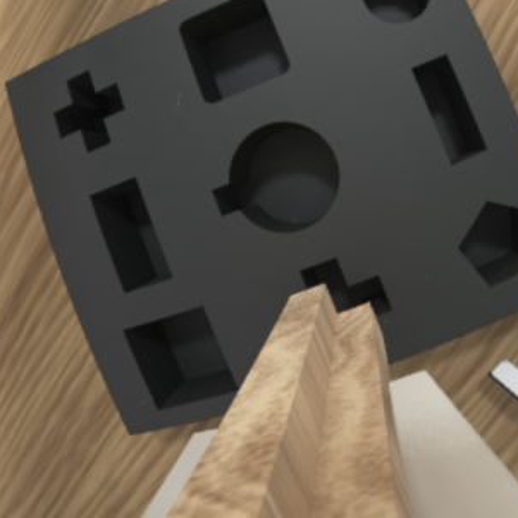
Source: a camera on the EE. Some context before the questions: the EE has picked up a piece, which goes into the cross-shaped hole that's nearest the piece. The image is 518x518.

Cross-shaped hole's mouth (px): [336, 310]
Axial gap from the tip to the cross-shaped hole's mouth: 9.7 mm
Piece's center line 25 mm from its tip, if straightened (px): [320, 364]
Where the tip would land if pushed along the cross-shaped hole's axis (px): [329, 326]

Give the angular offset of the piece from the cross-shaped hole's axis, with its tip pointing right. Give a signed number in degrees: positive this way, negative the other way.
-1

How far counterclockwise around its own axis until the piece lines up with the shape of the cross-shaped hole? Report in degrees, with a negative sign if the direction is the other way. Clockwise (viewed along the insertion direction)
0

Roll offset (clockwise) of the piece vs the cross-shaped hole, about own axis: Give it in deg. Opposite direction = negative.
0

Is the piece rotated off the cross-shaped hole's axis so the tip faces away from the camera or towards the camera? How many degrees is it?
1° away

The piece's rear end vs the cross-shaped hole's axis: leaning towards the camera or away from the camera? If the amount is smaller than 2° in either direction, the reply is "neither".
neither

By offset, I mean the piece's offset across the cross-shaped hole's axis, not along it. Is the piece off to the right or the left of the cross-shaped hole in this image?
The left

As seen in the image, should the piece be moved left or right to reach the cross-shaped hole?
Right

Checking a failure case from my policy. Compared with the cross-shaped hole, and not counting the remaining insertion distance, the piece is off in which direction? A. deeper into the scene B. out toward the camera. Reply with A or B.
A

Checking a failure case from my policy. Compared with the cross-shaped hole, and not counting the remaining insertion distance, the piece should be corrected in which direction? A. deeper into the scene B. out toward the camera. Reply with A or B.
B
